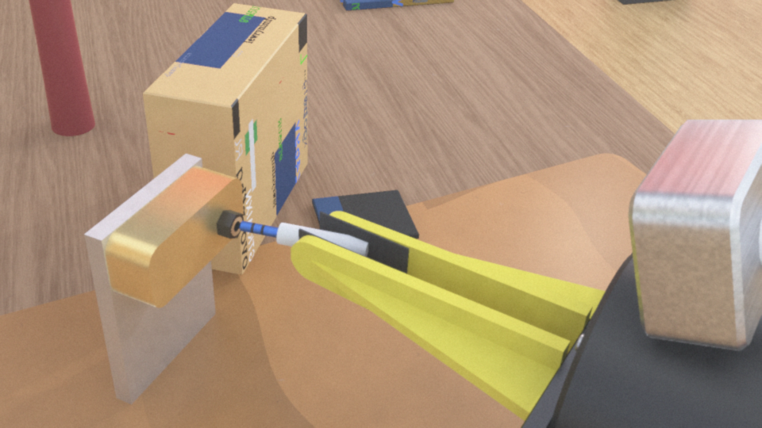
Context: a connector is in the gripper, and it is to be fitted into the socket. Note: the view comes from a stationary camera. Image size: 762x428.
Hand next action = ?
Swing the connector's back end 7° toward the bottom of the picture and 8° toward the viewer, pivoting on its leading end. Move the connector 0.7 mm toward the bottom of the picture and 0.7 mm away from the viewer. Then slide it straight in.
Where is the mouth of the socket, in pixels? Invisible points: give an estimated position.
(236, 226)
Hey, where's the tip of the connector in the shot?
(240, 225)
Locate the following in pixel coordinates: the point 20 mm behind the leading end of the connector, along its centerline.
(297, 236)
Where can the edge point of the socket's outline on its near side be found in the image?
(234, 225)
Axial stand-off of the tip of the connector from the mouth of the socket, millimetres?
1.5 mm
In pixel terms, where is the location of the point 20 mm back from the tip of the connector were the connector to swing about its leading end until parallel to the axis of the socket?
(292, 242)
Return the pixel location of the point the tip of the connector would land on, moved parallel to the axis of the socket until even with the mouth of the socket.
(236, 224)
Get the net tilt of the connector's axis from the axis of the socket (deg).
10
